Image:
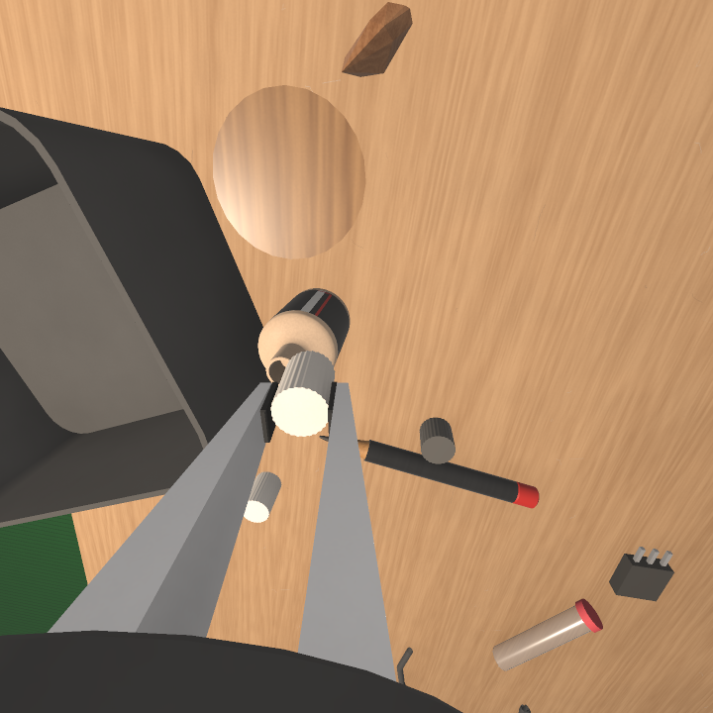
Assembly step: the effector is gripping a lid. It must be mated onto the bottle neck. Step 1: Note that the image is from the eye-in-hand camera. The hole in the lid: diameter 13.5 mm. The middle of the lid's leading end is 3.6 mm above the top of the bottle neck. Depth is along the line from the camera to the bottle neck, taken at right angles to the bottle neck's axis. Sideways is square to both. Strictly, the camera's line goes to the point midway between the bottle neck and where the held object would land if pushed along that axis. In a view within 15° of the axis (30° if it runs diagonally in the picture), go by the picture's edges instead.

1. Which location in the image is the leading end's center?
(310, 372)
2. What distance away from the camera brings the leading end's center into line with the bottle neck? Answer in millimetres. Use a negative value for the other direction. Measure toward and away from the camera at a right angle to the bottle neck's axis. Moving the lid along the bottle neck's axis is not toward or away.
+7.9
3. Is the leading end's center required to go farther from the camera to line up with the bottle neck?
Yes
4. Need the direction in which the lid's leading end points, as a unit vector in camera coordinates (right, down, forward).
[0.00, -0.43, 0.90]
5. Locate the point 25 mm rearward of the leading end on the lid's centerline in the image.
(300, 412)
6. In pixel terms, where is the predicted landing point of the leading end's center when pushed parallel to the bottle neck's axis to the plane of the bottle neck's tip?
(312, 368)
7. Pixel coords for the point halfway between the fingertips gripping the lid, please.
(305, 396)
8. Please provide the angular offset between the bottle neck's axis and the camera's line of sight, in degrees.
31 deg
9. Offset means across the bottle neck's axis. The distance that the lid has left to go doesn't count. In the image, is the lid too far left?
No
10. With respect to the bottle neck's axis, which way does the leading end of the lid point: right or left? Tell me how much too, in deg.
Left, 6 deg
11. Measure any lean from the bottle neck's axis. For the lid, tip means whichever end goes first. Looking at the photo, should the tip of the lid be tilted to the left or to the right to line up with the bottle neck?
To the right.
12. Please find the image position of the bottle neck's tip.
(282, 372)
